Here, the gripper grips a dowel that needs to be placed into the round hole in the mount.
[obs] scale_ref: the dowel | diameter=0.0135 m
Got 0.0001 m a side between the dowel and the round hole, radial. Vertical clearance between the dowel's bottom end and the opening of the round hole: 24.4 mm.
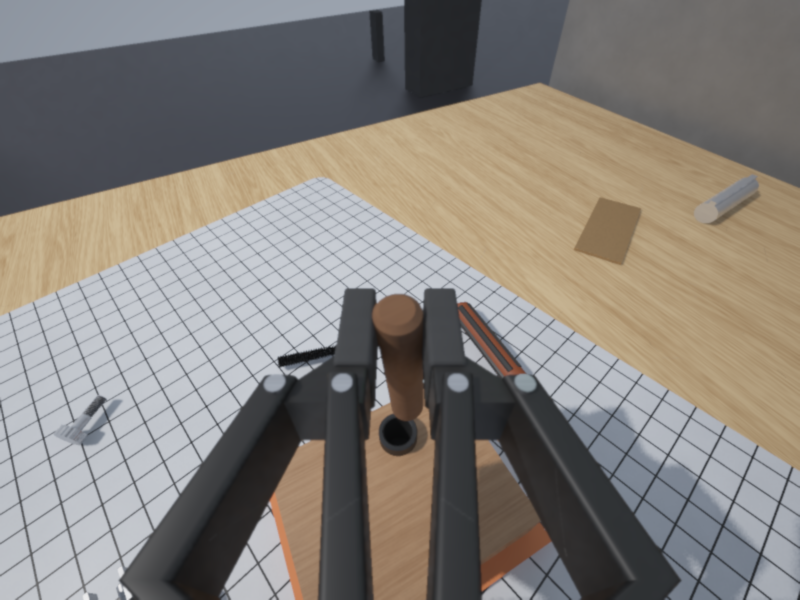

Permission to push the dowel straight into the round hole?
Not yet. Swing the dowel's tail end 6.9° farther from the camera, pivoting on its bottom. Shift the dowel 4.7 mm left. Then slide it straight in.
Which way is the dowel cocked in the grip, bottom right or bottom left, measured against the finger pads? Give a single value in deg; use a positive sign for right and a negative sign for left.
3.1
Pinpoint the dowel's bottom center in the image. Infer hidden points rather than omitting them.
(407, 406)
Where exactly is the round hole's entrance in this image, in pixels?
(397, 430)
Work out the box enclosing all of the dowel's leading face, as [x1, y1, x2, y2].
[396, 395, 418, 417]
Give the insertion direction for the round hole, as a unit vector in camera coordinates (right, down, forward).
[0.02, 0.68, 0.74]
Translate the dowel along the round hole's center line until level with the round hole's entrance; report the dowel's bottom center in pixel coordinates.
(407, 430)
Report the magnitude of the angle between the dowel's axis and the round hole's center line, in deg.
7.2
